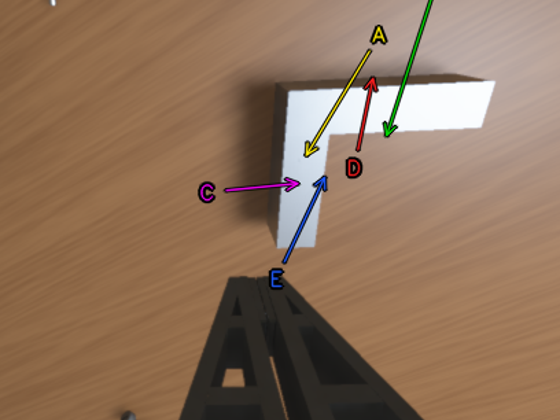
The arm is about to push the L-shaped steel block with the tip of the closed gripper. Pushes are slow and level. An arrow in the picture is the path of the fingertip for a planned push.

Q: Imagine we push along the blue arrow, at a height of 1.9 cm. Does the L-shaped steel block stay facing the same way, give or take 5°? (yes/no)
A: yes
